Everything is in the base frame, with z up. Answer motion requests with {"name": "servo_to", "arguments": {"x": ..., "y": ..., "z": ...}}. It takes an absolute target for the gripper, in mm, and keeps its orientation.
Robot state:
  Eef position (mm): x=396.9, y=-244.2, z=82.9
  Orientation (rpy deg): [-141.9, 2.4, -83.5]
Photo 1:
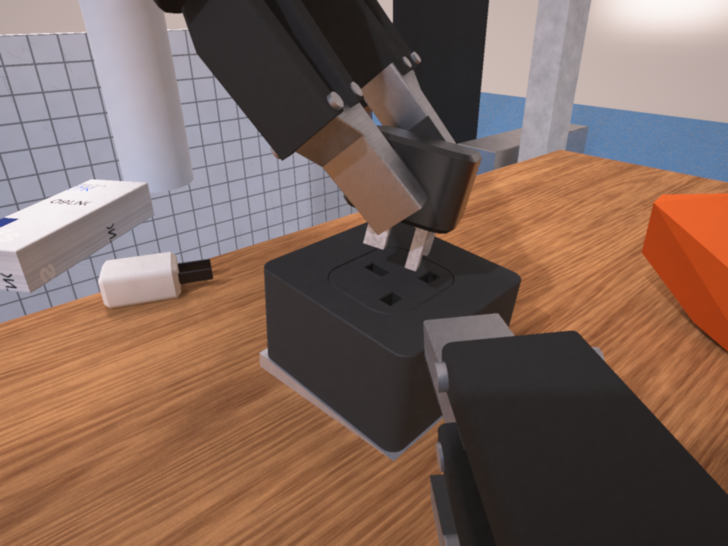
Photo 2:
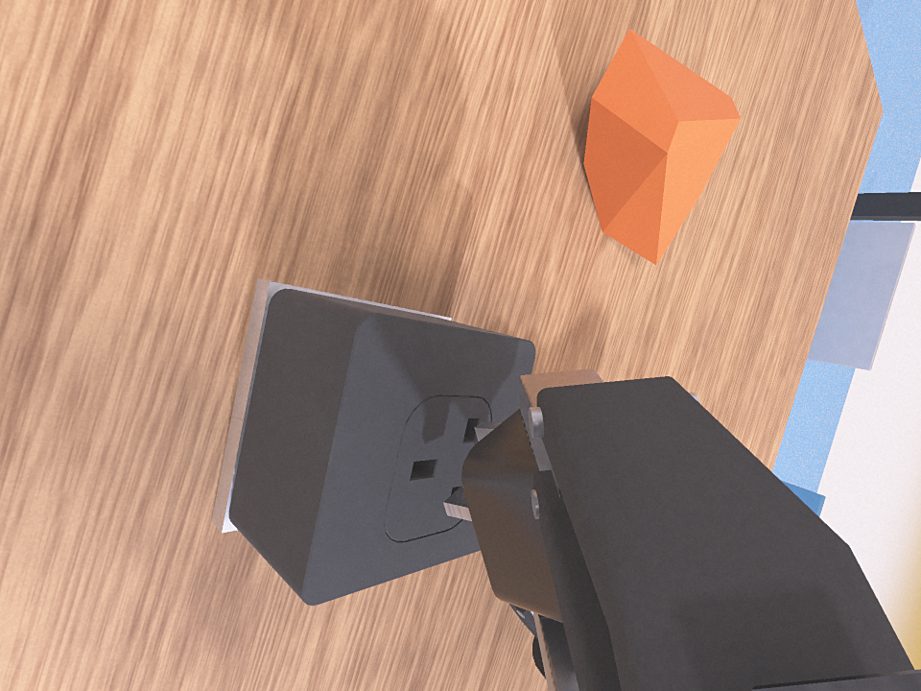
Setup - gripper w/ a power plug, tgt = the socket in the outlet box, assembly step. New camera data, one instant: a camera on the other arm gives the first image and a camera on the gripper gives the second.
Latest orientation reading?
[-141.9, 2.4, -83.5]
